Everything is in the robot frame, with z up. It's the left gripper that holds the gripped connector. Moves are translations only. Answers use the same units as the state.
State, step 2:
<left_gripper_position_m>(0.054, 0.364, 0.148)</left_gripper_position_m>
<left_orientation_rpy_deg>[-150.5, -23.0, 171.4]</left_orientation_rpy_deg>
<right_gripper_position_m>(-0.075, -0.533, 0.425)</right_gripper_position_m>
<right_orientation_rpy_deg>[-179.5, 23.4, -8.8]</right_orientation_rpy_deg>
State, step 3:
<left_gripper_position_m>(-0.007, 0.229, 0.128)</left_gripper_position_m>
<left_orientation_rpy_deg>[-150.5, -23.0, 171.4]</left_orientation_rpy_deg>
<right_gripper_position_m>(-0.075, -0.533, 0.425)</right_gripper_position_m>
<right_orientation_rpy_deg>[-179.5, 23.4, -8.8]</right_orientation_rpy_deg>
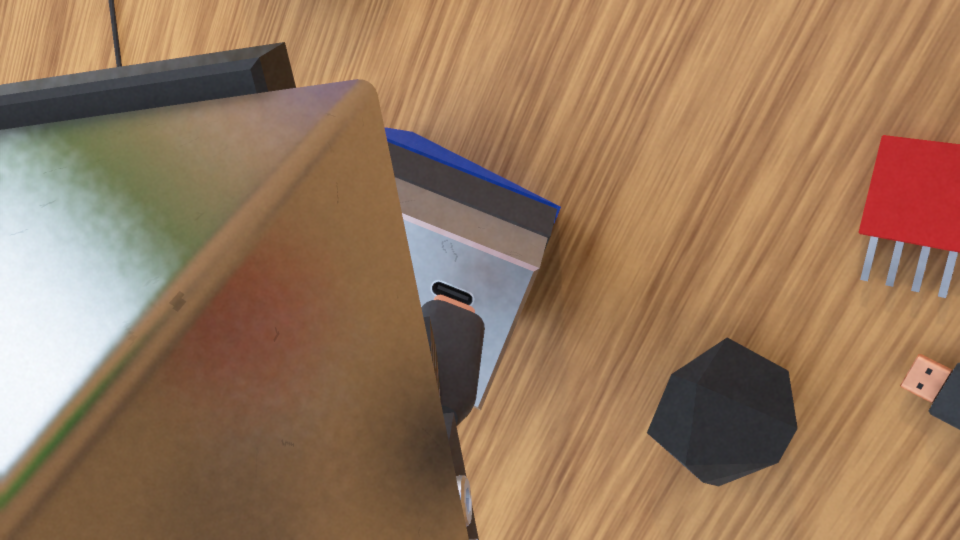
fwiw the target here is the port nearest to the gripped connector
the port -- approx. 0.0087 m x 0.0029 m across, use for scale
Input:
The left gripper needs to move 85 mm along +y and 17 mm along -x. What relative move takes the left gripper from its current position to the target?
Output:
(-0.017, 0.085, 0.000)
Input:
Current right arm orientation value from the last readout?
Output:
[-179.5, 23.4, -8.8]
